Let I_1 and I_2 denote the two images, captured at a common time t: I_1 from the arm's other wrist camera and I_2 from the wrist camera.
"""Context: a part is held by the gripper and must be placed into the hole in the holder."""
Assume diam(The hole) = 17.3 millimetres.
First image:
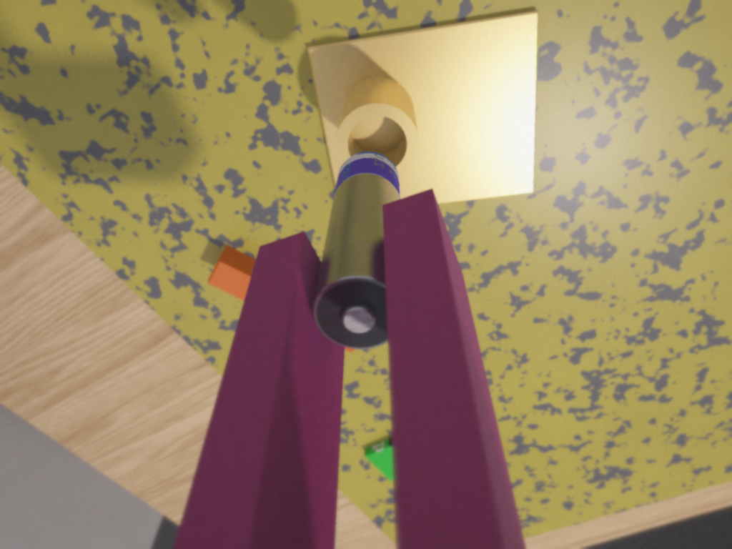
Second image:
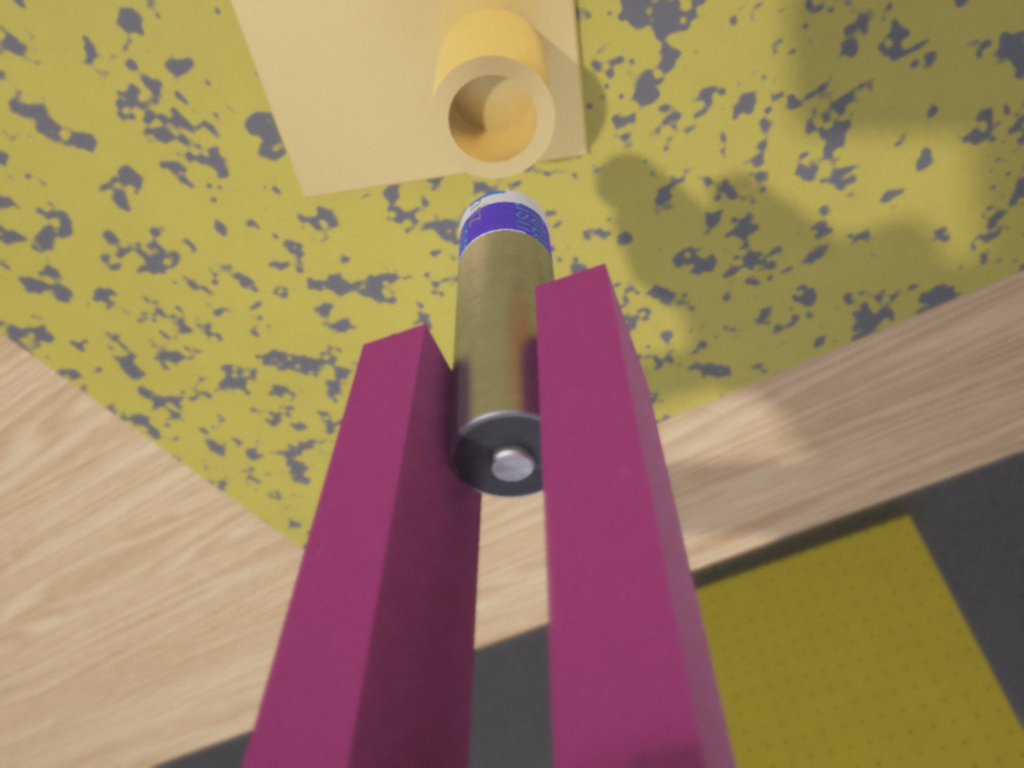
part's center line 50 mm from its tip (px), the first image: (358, 316)
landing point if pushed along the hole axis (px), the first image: (371, 131)
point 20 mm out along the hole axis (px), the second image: (493, 167)

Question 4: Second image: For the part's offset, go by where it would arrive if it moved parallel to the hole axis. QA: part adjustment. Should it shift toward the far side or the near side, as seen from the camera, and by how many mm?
Near side, 4 mm
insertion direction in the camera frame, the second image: [-0.02, -0.67, 0.74]
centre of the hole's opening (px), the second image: (492, 120)
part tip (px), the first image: (368, 180)
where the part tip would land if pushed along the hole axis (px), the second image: (501, 140)

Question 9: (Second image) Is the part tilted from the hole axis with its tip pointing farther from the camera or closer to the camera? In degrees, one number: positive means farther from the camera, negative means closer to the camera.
0.3
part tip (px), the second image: (504, 230)

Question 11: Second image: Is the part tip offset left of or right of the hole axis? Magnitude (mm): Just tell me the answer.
right, 2 mm

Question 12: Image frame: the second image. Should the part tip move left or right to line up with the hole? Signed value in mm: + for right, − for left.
-2
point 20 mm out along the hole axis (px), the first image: (376, 172)
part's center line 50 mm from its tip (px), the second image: (511, 459)
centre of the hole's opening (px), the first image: (377, 145)
